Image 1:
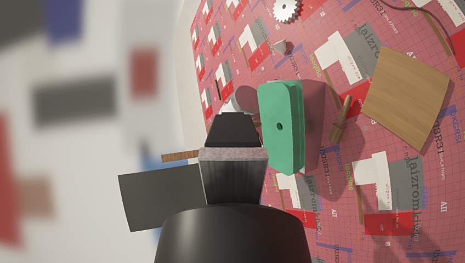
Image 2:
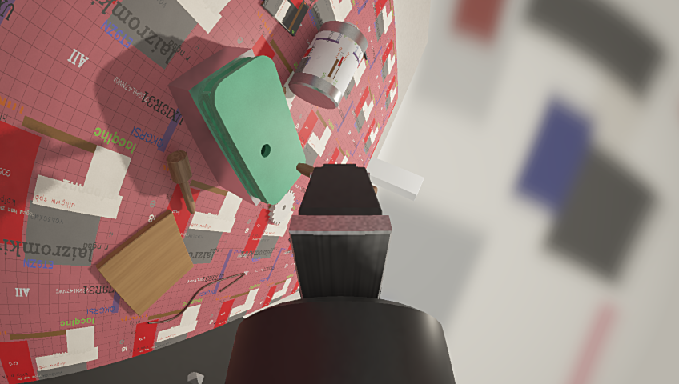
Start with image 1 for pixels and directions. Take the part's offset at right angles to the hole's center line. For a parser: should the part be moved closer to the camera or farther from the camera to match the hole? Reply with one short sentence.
It should be moved farther from the camera.
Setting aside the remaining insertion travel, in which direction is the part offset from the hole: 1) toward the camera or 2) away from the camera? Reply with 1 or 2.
1
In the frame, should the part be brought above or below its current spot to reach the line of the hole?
Below
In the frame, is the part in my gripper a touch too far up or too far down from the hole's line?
up
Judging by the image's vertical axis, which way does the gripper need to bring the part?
Down
